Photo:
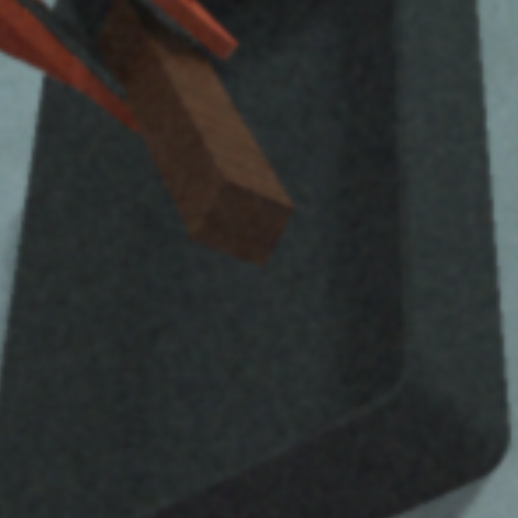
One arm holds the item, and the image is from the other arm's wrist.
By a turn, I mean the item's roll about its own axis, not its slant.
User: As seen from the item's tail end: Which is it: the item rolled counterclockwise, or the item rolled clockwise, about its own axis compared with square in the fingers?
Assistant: clockwise
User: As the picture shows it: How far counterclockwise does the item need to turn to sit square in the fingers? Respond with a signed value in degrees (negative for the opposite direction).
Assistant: -14.9
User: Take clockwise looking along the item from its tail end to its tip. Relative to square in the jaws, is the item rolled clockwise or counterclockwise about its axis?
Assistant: clockwise
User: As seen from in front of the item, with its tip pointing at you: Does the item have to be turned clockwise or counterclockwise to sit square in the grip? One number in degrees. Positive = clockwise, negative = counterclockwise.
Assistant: 14.9
